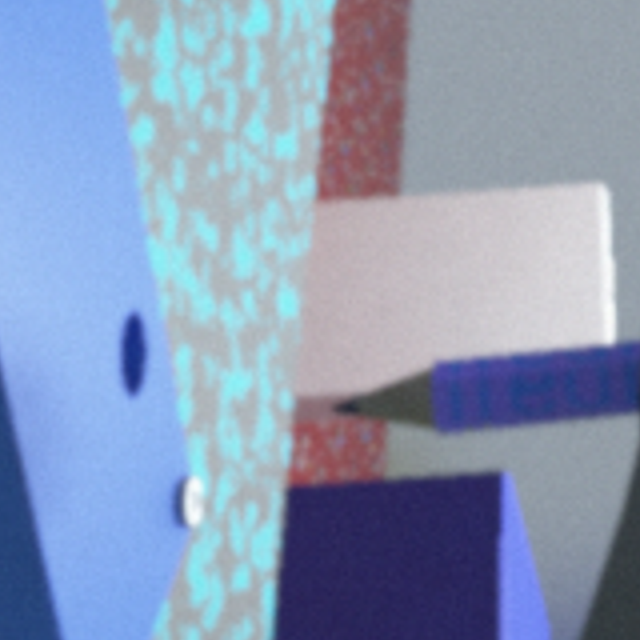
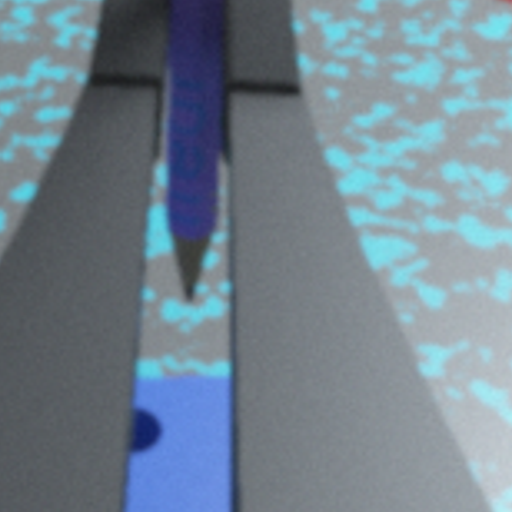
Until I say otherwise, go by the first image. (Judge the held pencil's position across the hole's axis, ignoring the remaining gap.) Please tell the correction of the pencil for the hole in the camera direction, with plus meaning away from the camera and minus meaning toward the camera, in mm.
-2.2 mm
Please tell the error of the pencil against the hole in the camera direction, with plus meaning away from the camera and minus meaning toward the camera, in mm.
+2.2 mm
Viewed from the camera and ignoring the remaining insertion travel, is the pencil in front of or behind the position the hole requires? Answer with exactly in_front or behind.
behind
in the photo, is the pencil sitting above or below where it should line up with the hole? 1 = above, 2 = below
2
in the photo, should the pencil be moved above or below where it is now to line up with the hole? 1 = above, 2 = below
1
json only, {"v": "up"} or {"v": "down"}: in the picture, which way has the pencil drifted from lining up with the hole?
{"v": "down"}
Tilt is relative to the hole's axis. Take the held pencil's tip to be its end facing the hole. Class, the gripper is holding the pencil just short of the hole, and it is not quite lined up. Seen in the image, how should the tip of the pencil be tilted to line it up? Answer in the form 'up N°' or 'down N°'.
up 2°
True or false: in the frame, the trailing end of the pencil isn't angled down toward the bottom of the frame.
True
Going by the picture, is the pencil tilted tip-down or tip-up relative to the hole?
tip-down
